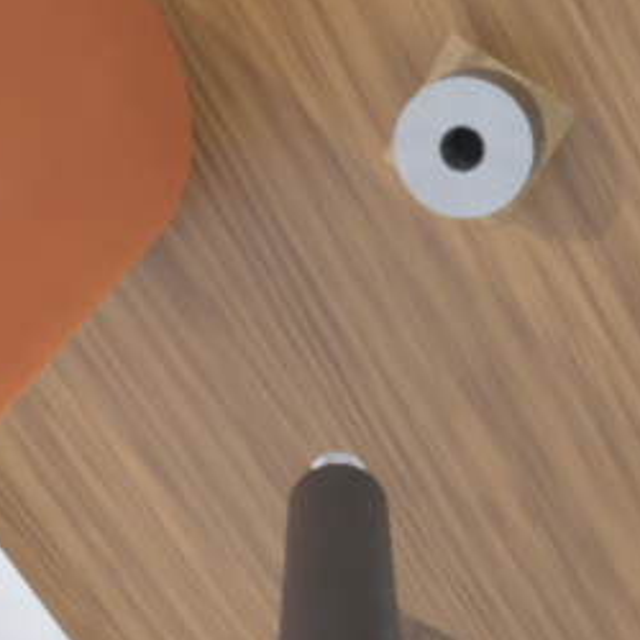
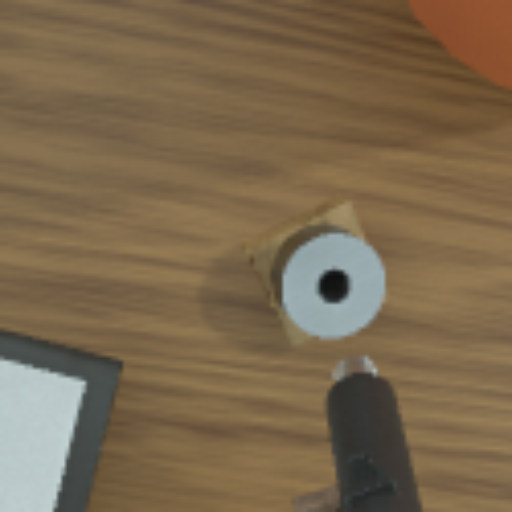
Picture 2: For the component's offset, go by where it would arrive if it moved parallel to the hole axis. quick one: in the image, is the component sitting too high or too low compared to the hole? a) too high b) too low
a
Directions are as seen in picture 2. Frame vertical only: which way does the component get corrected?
Toward the bottom
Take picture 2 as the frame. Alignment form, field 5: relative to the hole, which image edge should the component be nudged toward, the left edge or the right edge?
Right edge
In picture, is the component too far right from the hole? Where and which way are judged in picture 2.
No
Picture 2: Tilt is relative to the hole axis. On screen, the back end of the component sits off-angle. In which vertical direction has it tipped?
Down
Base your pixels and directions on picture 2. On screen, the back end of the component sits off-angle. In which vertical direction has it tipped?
Down
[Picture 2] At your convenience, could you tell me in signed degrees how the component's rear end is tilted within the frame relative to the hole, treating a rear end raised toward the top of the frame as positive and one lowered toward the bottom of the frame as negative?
-15°
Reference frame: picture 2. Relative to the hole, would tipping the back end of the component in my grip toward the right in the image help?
Yes
